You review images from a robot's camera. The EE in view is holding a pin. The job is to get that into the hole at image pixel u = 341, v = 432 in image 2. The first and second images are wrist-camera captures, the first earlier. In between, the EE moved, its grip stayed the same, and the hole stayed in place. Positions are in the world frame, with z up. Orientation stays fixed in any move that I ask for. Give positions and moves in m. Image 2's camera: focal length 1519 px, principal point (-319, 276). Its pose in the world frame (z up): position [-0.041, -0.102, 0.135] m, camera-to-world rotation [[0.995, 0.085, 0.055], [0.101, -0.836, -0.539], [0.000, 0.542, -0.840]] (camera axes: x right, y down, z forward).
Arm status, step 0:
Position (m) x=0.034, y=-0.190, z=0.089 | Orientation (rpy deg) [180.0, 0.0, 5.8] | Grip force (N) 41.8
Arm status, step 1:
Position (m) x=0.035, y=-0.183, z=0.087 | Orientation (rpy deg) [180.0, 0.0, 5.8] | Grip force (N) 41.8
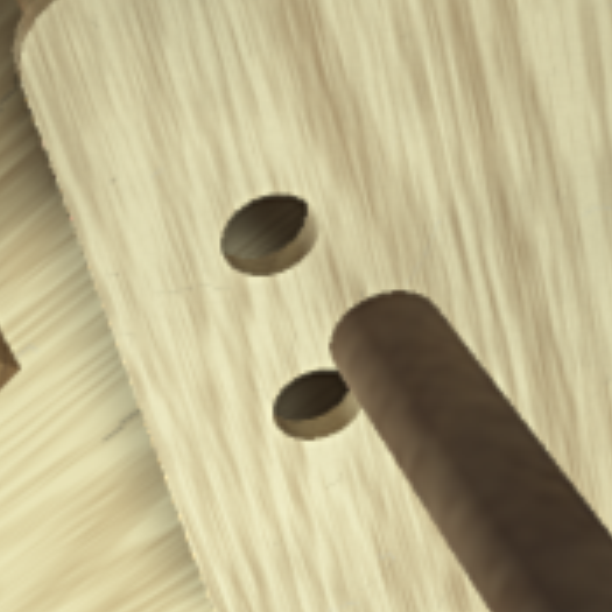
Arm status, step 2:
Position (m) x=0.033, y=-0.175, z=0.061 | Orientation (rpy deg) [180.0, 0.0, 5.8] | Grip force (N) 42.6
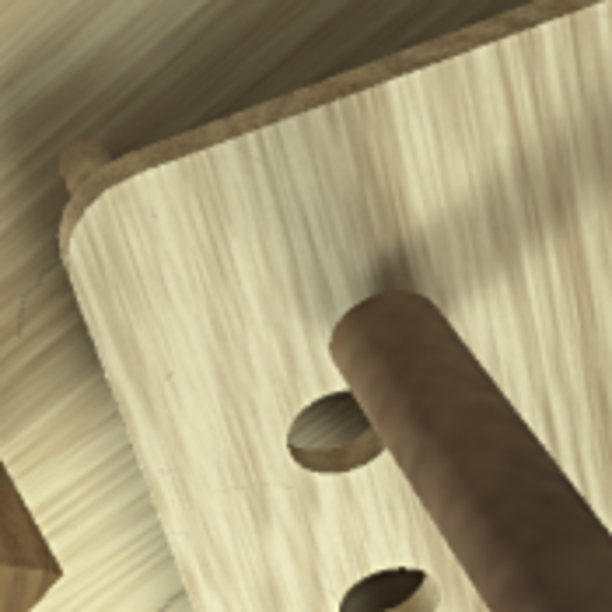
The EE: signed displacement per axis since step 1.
x=-0.002, y=0.008, z=-0.026
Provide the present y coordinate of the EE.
-0.175
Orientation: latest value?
[180.0, 0.0, 5.8]
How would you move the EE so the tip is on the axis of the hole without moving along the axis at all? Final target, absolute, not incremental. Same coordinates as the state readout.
x=0.035, y=-0.189, z=0.061
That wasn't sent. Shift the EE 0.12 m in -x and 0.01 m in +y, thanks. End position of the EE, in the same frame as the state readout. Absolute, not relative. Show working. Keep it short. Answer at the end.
Now at x=0.033, y=-0.175, z=0.061
Move by x=-0.120, y=0.010, z=0.000
x: 0.033 - 0.120 = -0.087
y: -0.175 + 0.010 = -0.165
z: 0.061 + 0.000 = 0.061
Answer: x=-0.087, y=-0.165, z=0.061
